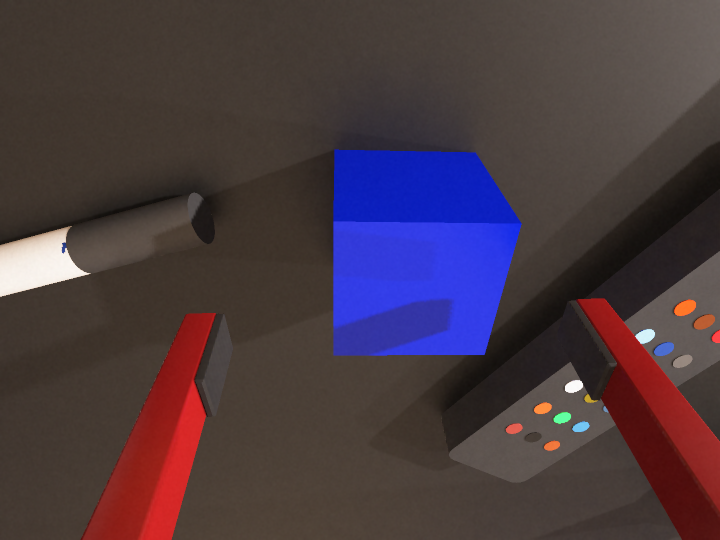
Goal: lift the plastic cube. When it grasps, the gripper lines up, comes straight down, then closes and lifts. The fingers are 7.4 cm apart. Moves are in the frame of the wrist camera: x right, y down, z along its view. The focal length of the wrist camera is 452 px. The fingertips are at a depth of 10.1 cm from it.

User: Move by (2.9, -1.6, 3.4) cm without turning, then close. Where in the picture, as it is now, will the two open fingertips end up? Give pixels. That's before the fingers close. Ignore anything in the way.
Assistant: (360, 260) and (607, 251)

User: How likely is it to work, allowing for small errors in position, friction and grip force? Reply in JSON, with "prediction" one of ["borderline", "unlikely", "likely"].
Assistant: {"prediction": "unlikely"}

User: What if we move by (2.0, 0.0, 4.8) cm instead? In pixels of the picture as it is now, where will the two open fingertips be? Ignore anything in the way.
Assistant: (333, 311) and (558, 302)

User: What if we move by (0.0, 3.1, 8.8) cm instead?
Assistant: (290, 376) and (467, 369)
